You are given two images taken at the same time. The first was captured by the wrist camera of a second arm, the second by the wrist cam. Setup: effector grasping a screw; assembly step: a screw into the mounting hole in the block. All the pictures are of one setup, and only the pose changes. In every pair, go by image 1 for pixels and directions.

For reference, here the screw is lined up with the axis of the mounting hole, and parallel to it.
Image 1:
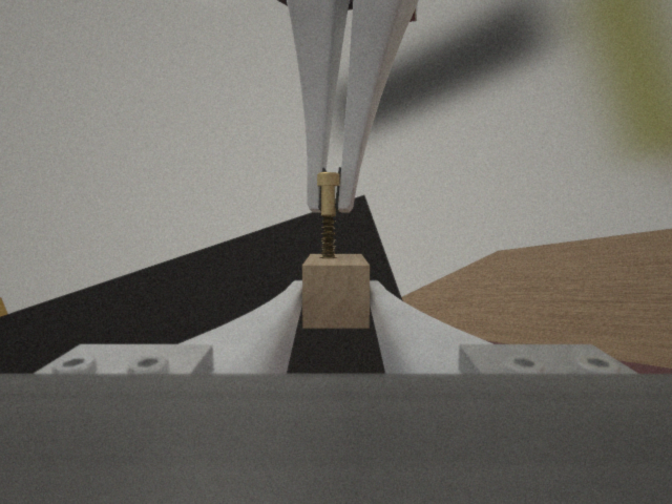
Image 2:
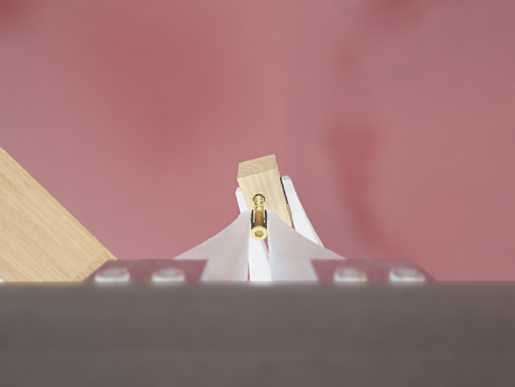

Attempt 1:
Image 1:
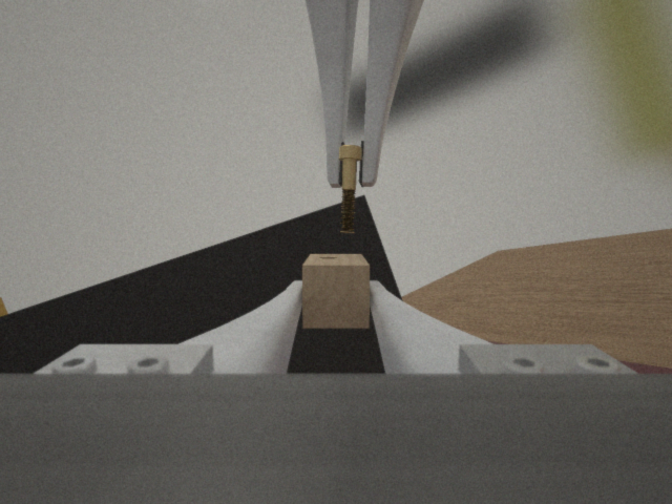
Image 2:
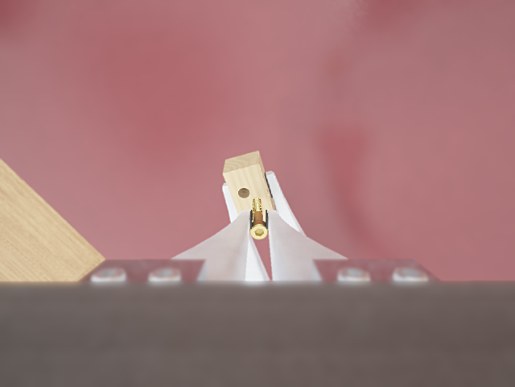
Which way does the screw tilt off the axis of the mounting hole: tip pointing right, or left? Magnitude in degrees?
2 degrees left
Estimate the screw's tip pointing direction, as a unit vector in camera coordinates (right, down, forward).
[-0.04, 1.00, 0.05]

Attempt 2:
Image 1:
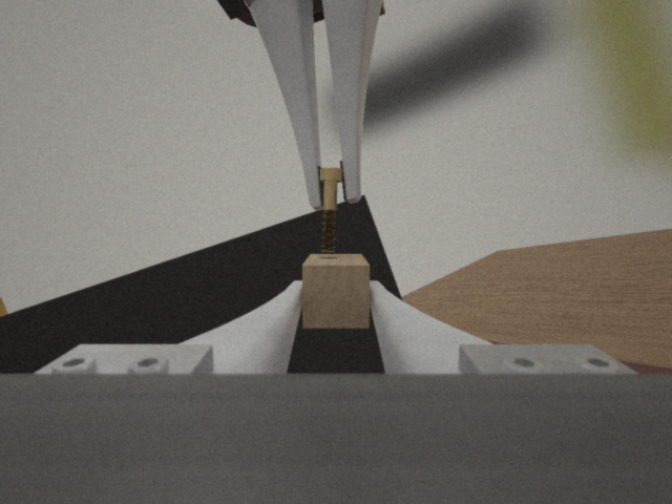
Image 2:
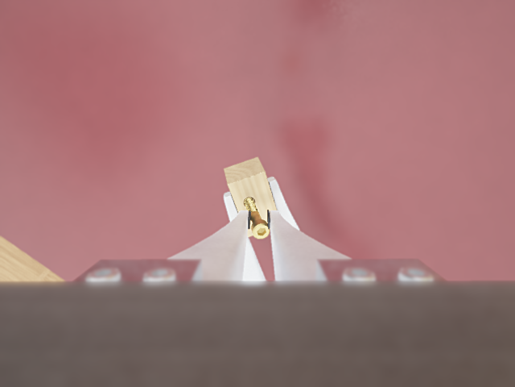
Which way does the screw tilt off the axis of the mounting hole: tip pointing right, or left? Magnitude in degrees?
2 degrees left
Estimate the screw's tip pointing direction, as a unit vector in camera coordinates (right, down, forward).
[-0.04, 1.00, 0.03]

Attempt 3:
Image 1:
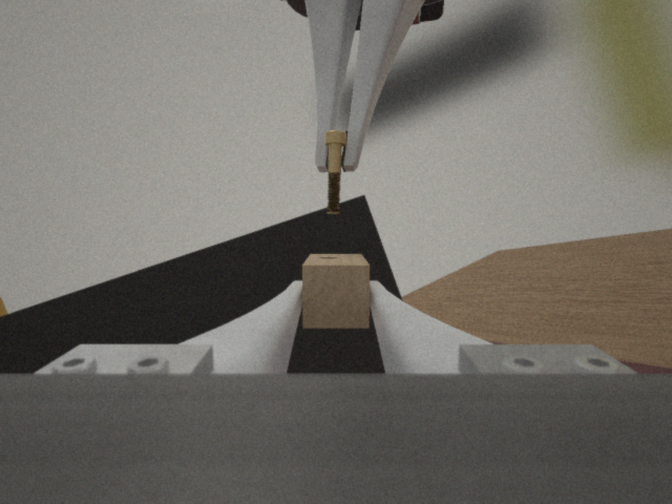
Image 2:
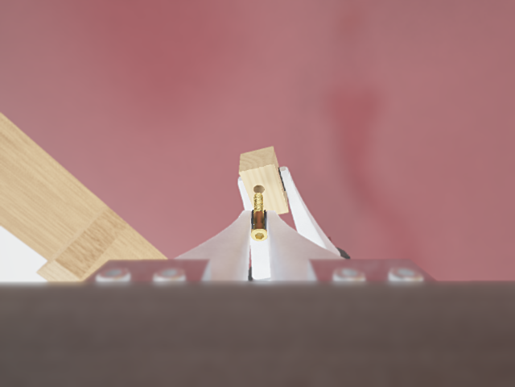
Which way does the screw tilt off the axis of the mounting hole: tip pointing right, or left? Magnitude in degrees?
2 degrees left
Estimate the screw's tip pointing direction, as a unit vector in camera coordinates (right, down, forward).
[-0.03, 1.00, 0.05]

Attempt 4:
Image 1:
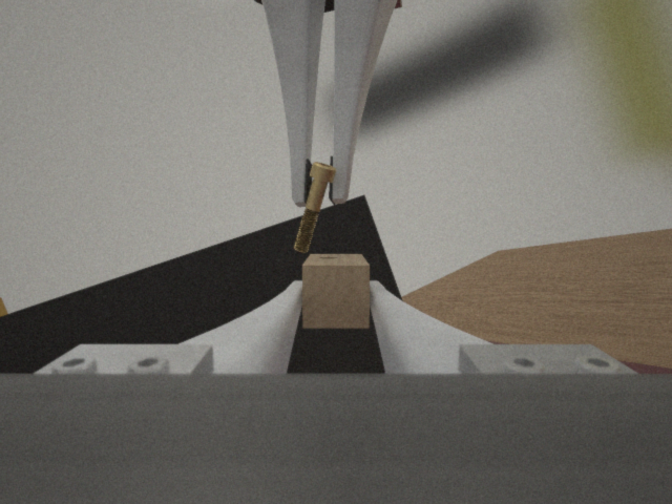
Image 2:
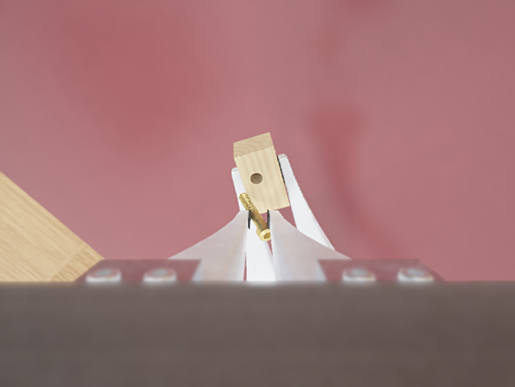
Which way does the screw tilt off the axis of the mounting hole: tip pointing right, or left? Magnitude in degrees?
16 degrees left
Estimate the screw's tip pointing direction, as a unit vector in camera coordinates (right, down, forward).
[-0.29, 0.91, 0.31]
